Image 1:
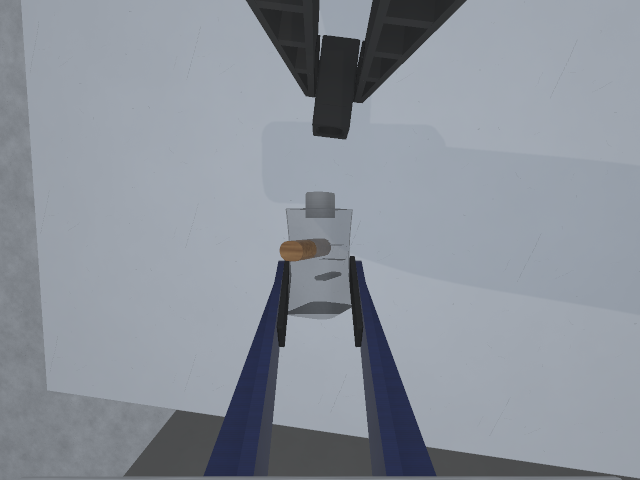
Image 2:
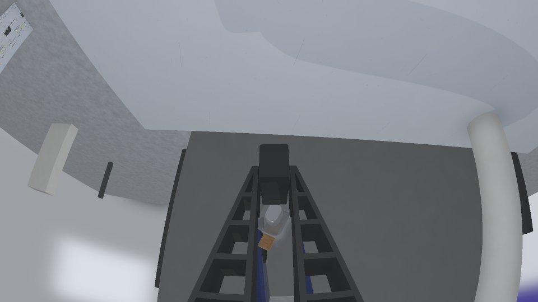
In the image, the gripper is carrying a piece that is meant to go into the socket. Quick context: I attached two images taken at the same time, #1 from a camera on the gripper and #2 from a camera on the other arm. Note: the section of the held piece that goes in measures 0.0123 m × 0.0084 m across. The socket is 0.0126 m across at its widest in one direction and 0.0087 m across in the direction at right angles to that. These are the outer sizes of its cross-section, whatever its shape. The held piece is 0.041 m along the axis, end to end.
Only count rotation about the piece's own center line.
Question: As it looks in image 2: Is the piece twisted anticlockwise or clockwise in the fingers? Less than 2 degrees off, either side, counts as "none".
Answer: Clockwise
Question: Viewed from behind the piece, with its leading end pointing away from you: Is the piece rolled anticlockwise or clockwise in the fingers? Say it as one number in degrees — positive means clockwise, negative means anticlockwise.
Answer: -27
